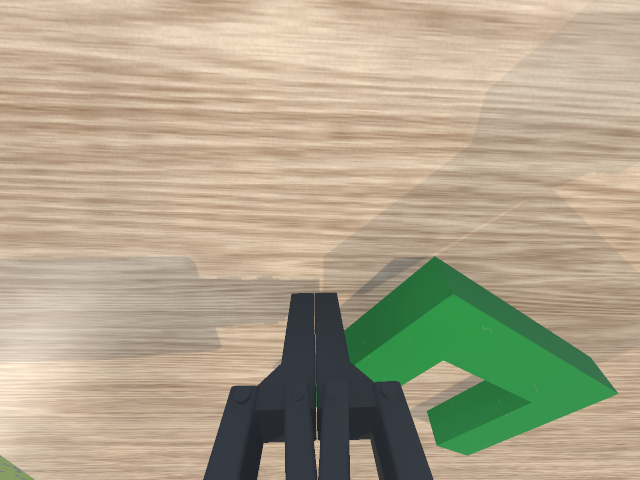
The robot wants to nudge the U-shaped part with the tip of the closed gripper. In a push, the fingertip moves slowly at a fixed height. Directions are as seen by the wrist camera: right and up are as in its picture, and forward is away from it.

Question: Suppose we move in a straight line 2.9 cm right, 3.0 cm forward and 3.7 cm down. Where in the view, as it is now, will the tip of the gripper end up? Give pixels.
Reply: [374, 375]

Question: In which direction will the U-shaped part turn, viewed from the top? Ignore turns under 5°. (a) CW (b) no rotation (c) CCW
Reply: c
